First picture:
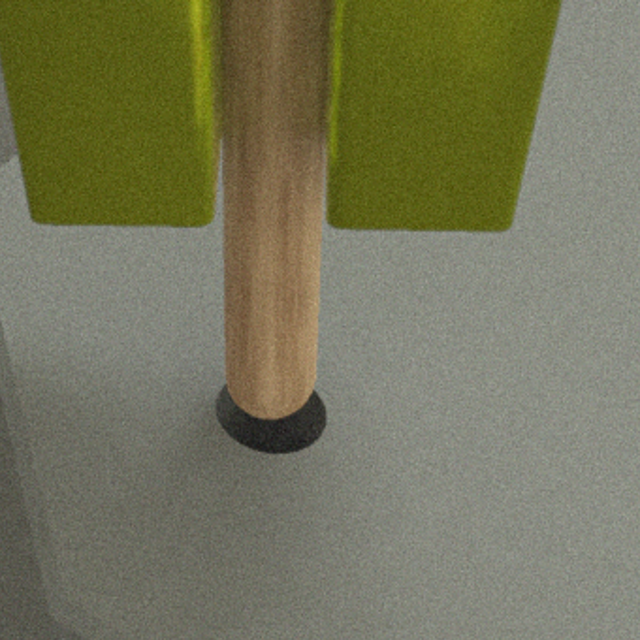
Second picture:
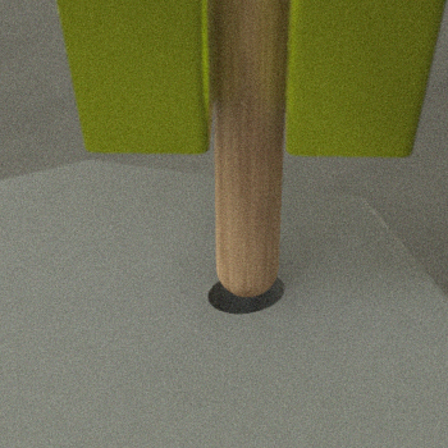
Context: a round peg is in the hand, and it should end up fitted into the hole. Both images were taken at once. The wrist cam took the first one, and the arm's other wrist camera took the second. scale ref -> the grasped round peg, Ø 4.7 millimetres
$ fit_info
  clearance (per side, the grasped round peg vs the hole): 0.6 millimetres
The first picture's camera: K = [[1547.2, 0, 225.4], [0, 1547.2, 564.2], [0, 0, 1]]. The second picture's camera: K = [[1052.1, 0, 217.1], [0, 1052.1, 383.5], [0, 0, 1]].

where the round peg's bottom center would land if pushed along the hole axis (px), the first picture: [269, 411]
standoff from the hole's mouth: 0.02 cm
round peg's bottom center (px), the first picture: [270, 408]
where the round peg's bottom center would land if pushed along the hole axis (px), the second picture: [247, 292]
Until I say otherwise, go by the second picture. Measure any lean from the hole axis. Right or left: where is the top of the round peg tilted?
right
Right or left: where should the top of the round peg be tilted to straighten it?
left
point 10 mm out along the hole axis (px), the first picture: [302, 268]
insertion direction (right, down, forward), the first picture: [-0.12, 0.60, 0.79]
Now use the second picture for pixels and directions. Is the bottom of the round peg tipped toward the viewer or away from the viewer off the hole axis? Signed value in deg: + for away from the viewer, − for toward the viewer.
8.4
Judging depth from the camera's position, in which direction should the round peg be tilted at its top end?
Away from the camera's position
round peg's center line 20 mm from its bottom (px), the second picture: [250, 44]
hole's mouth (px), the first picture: [271, 411]
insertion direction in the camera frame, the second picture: [0.14, 0.79, 0.60]
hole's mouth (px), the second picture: [246, 292]
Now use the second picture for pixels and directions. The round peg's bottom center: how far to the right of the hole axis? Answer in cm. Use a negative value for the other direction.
0.01
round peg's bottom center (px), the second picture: [247, 289]
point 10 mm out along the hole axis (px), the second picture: [228, 173]
